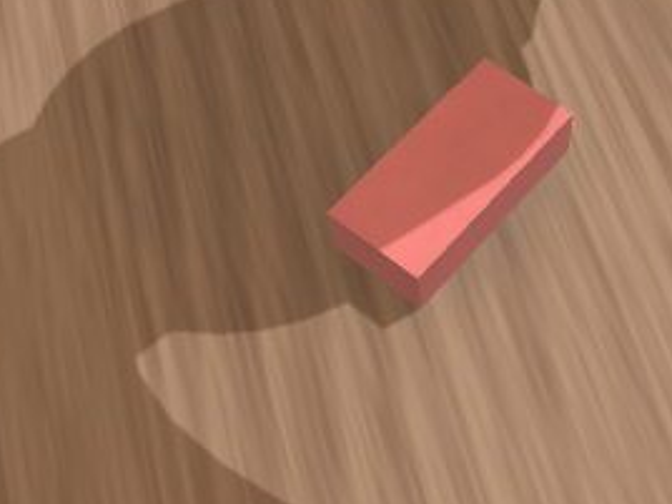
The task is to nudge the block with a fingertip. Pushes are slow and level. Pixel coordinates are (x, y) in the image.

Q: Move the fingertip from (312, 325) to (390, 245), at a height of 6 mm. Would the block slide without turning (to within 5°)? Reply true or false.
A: true
